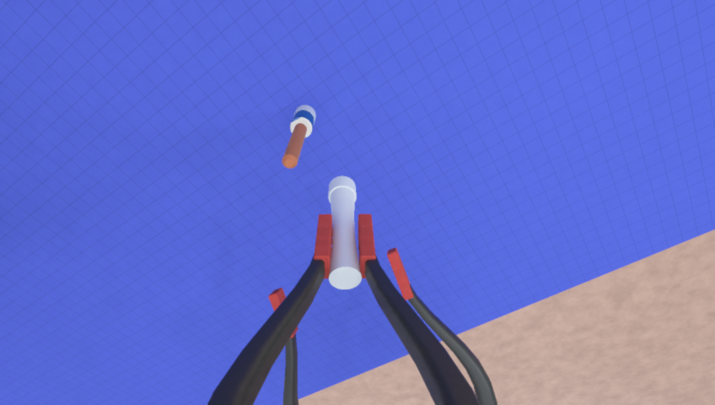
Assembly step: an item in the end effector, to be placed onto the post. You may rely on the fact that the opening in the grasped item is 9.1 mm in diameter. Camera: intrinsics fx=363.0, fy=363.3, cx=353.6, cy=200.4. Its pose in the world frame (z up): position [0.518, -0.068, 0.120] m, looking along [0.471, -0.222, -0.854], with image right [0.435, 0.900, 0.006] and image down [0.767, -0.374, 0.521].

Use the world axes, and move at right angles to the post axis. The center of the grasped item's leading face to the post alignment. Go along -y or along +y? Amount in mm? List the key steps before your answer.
Move right ≈ -29.3 mm, along [0.62, 0.78, 0.00]
Move to the far side ≈ 2.4 mm, along [0.78, -0.62, 0.00]
y: -29.3 × 0.78 + 2.4 × -0.62 = -24.3 mm
Final answer: -y, 24.3 mm
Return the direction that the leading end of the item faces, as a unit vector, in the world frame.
[-0.08, -0.01, -1.00]
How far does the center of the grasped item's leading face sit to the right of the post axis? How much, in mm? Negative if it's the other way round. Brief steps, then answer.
Leading end at (342, 187), post at (289, 163)
Gap along the axis ≈ 19.6 mm
Pushed straight on, it lands at (342, 169)
Its miss has a component of 54.0 px right
Scale that way ≈ 1.85 px/mm
Offset = 54.0 / 1.85 = 29.2 mm
Final answer: 29.2
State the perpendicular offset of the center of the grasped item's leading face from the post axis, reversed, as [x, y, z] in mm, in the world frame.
[-16.4, -24.4, 0.0]
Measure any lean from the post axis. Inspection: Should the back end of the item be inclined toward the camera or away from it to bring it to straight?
The back end should be inclined 3° toward the camera.
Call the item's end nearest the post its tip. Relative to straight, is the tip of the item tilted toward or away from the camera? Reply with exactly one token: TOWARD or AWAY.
TOWARD
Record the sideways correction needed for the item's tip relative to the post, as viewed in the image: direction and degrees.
Right, 3°
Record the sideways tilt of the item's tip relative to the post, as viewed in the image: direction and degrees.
Left, 3°
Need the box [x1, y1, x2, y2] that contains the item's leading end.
[328, 175, 355, 198]
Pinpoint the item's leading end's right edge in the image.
(355, 189)
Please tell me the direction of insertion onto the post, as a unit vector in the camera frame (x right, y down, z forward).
[-0.01, -0.52, 0.85]
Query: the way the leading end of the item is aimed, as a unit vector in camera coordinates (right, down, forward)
[-0.05, -0.58, 0.81]
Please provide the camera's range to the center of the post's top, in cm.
20.1 cm
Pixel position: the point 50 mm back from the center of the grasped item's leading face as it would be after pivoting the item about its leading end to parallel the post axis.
(339, 250)
